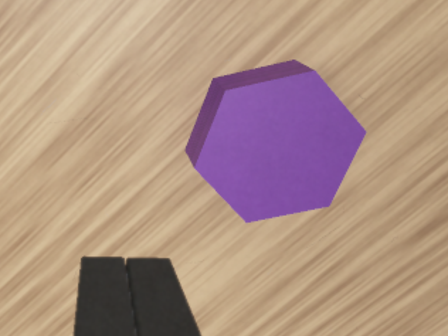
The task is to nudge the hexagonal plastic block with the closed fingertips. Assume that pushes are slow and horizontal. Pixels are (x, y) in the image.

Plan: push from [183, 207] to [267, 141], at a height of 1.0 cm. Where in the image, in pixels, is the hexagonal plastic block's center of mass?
[270, 141]

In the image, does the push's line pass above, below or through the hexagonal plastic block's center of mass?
Through it

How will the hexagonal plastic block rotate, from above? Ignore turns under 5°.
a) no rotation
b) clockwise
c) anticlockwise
a
